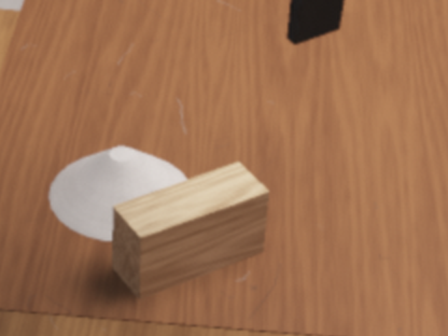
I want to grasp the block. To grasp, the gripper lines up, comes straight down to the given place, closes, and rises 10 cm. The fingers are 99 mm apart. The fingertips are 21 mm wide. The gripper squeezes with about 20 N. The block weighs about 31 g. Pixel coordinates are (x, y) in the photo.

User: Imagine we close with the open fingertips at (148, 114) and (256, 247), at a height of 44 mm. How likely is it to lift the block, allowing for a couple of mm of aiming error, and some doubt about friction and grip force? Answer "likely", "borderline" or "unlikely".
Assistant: unlikely
